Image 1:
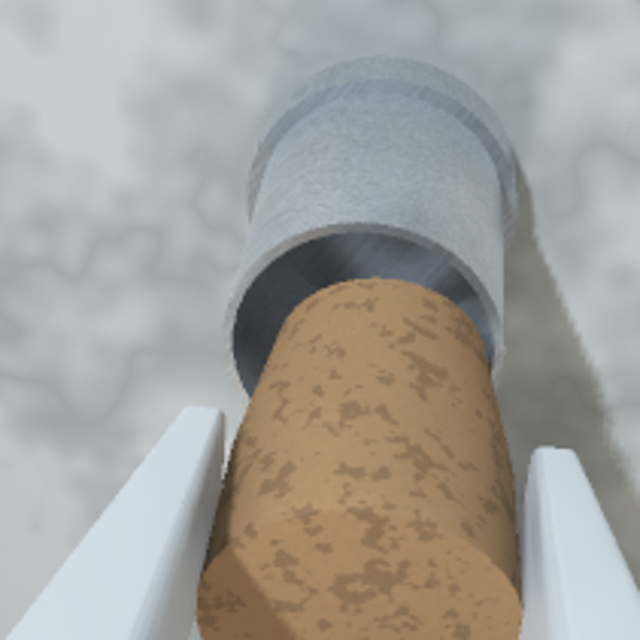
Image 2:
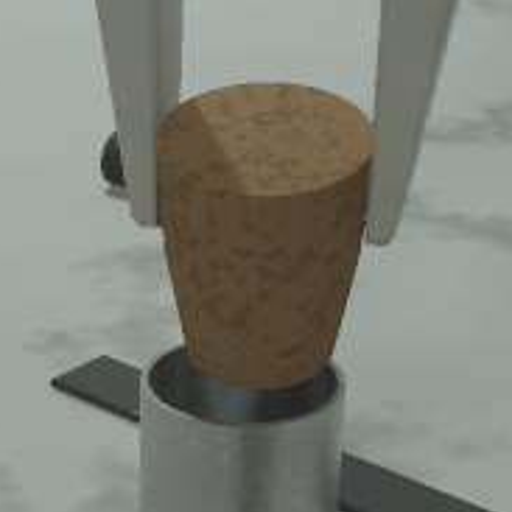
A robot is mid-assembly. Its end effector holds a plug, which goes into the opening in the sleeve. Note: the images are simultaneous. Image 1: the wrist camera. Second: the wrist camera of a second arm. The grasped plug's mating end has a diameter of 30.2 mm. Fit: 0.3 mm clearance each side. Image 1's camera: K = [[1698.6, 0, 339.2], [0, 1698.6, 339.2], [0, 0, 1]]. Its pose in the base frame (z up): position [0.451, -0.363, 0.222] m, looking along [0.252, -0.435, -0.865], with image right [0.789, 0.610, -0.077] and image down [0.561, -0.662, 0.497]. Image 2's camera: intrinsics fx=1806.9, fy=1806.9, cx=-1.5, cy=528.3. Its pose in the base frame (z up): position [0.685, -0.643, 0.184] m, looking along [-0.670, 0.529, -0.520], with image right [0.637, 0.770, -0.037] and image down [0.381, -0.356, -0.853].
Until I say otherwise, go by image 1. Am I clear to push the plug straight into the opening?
No. Tilt the plug's back end 12° towards the camera, pivoting on its leading end. Shift the plug 2 mm left and 2 mm away from the camera. Then push it straight in.
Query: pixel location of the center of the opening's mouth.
x=362, y=349
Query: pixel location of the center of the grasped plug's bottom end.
x=380, y=358
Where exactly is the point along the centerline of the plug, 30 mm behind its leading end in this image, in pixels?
x=363, y=559
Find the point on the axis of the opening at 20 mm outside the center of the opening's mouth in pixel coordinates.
x=350, y=443
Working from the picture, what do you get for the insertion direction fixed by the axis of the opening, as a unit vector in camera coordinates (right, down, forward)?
[0.08, -0.50, 0.86]
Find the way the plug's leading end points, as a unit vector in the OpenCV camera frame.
[0.07, -0.66, 0.74]
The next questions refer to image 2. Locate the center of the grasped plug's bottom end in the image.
x=259, y=343
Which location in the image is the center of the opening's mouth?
x=242, y=378
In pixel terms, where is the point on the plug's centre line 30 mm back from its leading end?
x=263, y=183
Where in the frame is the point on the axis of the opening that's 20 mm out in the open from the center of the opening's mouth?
x=246, y=264
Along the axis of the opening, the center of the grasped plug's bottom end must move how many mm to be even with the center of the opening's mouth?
5 mm
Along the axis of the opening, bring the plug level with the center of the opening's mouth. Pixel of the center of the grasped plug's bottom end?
x=258, y=373
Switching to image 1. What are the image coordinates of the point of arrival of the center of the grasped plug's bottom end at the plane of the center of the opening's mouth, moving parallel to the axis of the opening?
x=383, y=335
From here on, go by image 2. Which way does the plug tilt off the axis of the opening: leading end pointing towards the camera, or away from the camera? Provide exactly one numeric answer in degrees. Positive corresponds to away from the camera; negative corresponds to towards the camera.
12
